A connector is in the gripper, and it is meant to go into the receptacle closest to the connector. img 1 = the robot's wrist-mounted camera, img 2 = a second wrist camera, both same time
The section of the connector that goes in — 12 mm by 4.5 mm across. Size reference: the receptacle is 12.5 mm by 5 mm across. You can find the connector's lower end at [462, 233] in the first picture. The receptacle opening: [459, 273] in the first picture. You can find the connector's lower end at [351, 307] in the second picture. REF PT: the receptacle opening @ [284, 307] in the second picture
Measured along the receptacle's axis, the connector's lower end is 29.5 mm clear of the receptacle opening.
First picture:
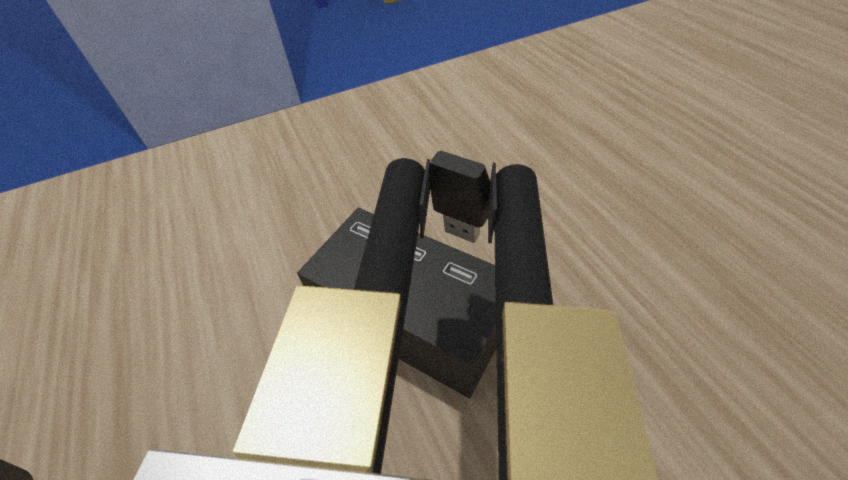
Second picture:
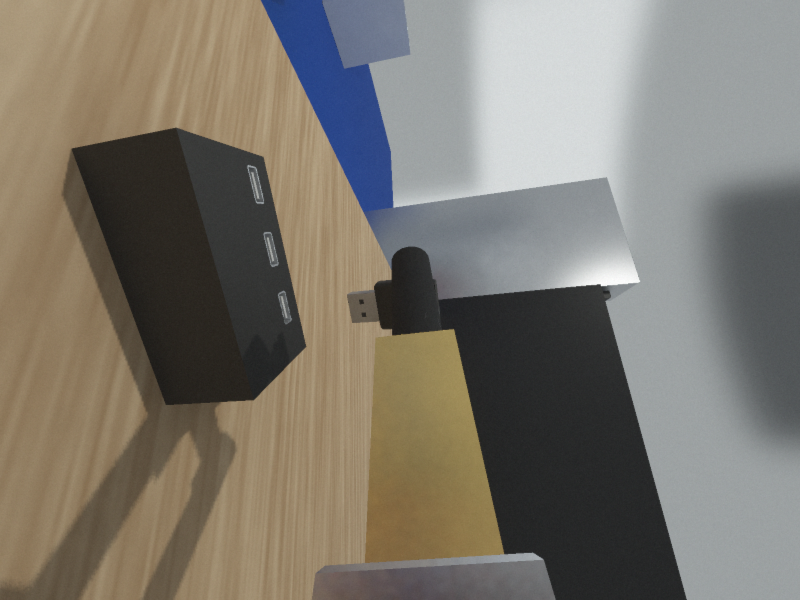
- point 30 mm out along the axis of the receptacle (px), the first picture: [460, 225]
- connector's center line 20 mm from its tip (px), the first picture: [459, 196]
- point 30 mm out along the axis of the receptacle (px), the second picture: [353, 300]
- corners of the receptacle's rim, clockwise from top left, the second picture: [278, 294], [284, 291], [290, 319], [285, 323]
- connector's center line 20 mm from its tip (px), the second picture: [399, 303]
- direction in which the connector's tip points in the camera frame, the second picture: [-0.97, 0.08, 0.24]
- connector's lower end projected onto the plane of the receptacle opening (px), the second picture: [282, 314]
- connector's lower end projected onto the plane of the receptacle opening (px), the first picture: [461, 280]
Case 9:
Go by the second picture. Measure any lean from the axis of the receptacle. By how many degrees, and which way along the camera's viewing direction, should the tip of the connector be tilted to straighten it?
6° toward the camera
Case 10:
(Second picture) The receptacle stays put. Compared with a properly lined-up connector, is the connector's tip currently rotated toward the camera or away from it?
The tip is rotated 6° away from the camera.
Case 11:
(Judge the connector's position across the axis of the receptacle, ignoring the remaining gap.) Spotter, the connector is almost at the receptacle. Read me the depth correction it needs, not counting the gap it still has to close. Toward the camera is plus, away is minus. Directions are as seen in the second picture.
-2 mm
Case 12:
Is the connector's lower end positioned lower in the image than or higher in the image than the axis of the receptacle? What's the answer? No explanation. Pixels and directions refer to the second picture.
lower
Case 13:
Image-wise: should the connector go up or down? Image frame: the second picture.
Up
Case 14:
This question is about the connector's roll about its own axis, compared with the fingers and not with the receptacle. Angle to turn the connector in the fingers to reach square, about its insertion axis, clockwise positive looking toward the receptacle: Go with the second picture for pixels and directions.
-24°
